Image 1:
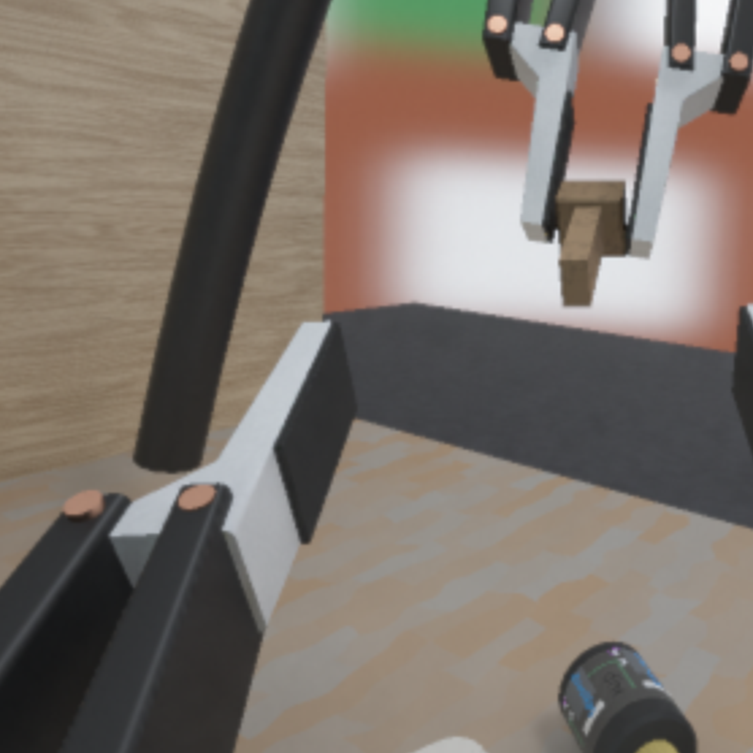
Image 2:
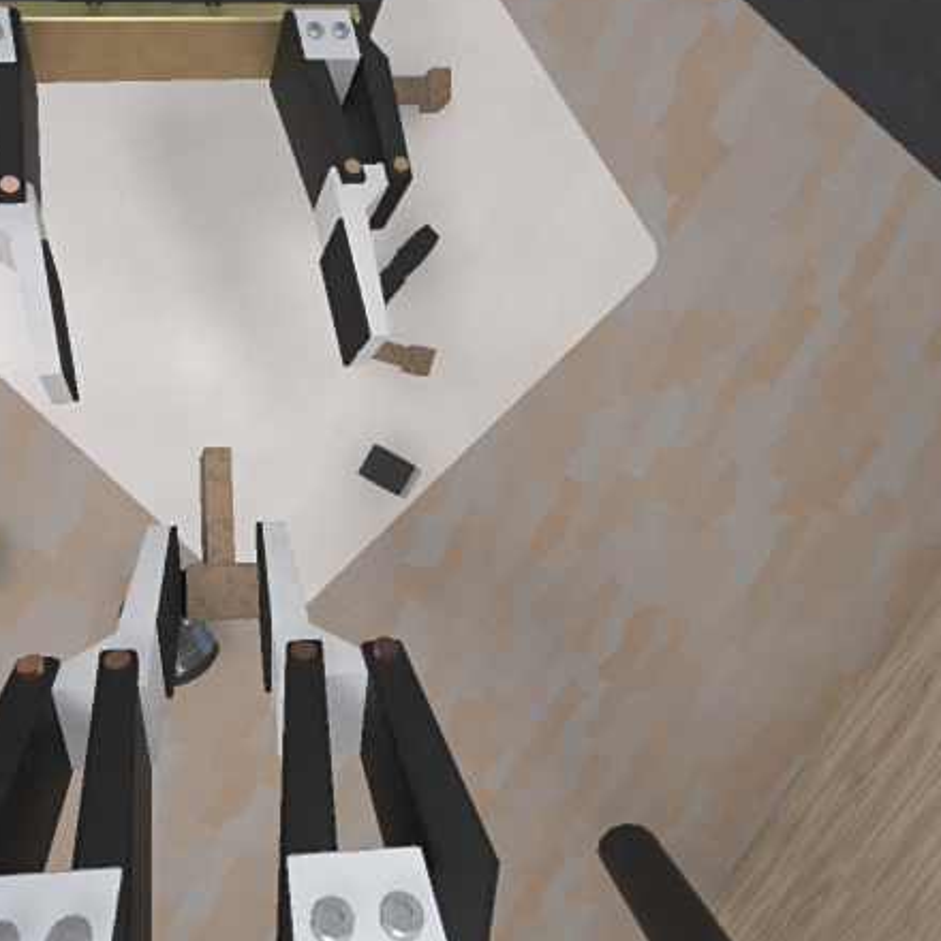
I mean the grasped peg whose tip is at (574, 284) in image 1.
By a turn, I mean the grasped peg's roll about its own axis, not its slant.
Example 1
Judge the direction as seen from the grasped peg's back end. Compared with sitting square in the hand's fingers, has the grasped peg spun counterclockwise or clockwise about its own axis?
Clockwise

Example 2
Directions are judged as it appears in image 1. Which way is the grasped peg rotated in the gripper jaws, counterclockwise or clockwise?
Counterclockwise

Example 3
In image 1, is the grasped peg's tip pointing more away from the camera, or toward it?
Toward

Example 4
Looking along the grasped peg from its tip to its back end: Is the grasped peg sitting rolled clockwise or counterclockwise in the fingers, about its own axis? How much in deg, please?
Counterclockwise, 10.2 degrees
